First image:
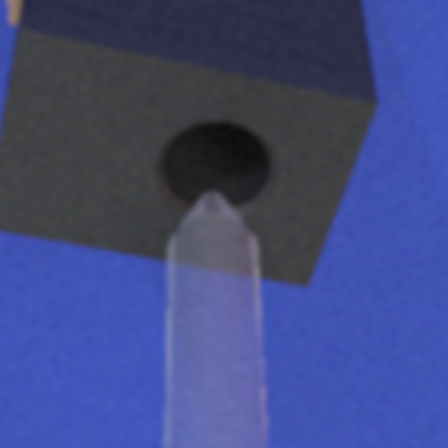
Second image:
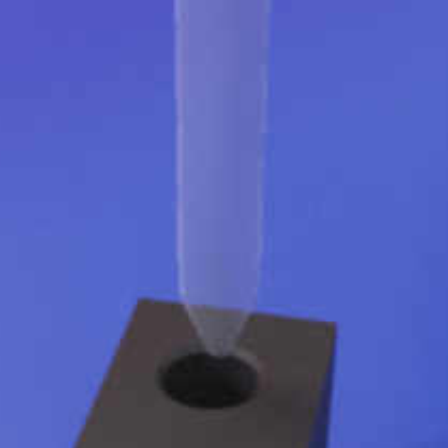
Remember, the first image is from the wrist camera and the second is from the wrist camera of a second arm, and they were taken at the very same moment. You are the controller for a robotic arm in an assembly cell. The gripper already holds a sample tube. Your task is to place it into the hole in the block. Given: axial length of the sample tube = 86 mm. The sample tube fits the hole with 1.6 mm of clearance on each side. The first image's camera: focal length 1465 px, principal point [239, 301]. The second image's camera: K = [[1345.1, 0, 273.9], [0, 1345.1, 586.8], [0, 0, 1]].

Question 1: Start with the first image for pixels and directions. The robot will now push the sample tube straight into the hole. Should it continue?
Yes. It's lined up and straight, so guide it straight in.

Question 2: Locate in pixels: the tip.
[212, 200]

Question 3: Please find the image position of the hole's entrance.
[216, 172]

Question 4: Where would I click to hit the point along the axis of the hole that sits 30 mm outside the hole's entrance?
[220, 348]

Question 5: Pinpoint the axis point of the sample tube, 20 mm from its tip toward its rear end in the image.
[214, 317]

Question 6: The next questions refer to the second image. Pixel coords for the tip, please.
[218, 351]

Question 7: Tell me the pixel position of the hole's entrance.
[210, 375]

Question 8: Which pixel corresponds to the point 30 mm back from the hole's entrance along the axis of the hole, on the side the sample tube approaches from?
[211, 166]

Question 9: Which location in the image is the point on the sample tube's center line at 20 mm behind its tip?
[220, 213]

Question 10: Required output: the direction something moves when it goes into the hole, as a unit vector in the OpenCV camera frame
[-0.04, 0.70, 0.71]

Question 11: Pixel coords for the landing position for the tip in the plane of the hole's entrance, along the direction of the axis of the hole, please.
[218, 377]

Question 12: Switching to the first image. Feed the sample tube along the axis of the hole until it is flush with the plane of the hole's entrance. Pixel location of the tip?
[211, 178]
